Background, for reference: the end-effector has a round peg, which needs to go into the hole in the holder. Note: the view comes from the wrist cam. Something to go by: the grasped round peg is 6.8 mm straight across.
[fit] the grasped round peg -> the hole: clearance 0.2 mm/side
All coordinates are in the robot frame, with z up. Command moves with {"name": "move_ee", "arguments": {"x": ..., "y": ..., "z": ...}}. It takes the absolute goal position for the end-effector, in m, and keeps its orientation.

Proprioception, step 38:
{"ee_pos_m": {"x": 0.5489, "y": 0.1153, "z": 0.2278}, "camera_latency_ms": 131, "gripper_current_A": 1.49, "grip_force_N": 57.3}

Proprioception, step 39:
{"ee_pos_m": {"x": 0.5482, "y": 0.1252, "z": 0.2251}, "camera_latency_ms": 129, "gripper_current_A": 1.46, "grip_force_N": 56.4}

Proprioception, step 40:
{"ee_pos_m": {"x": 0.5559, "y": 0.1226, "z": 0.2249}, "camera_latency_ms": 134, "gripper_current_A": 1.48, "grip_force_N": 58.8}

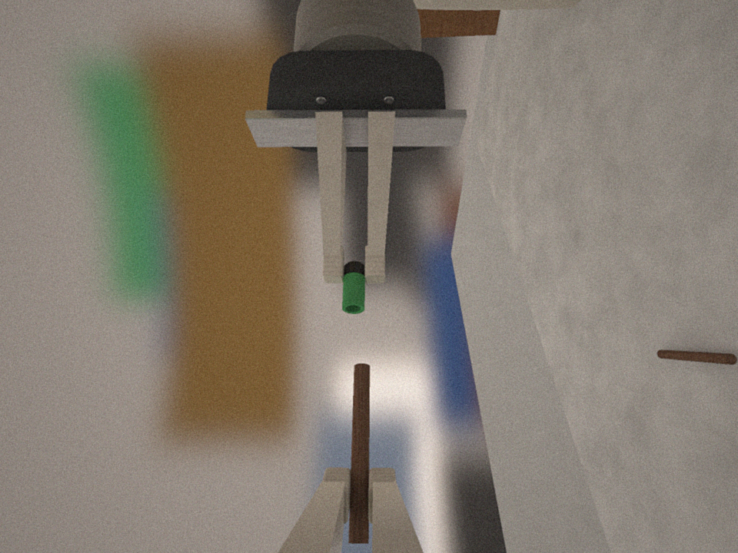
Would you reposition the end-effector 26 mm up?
{"name": "move_ee", "arguments": {"x": 0.5559, "y": 0.1226, "z": 0.2509}}

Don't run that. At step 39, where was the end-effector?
{"x": 0.5482, "y": 0.1252, "z": 0.2251}
